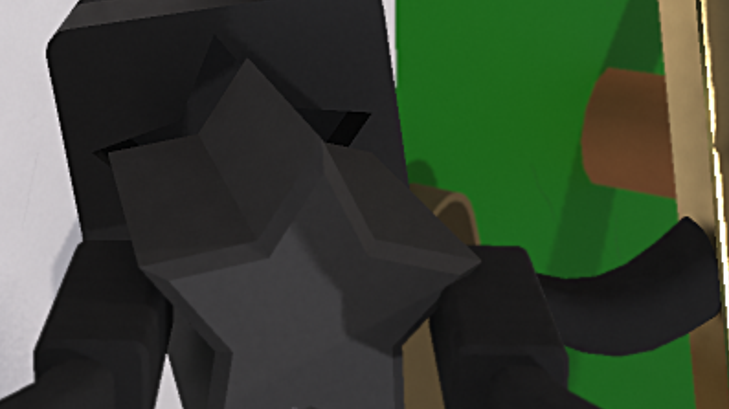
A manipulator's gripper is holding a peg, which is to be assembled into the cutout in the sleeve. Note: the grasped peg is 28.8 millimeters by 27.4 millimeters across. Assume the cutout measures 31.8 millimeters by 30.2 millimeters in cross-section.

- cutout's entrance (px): (238, 175)
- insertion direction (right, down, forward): [0.02, -0.22, 0.97]
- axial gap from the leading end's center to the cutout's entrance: 5 mm
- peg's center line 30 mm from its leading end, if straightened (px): (221, 318)
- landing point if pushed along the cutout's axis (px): (240, 175)

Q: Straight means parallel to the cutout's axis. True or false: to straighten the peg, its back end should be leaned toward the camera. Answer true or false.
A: false

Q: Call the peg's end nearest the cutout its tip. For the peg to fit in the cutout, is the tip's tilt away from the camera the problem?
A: Yes

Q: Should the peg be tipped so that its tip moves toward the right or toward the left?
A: Its tip should move toward the right.

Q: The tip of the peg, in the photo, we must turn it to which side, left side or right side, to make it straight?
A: right

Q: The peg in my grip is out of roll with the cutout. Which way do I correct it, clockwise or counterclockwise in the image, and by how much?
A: Counterclockwise, by 12°.

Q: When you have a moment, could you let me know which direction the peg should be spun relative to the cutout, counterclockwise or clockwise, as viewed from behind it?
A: Counterclockwise
